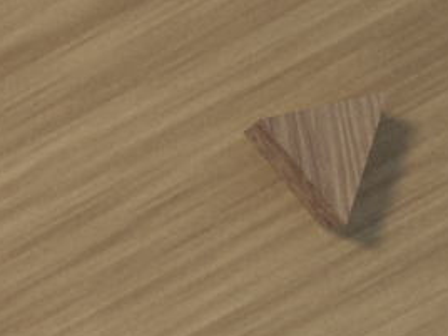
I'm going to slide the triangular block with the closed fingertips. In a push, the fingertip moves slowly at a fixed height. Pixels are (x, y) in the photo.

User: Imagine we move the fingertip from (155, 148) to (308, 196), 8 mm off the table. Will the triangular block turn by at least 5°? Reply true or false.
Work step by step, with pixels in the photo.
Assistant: In the photo, it goes mostly right.
The center of mass is at (320, 151).
The push's line passes below the center of mass.
Pushing right, below the center of mass, turns it counterclockwise.
Answer: true
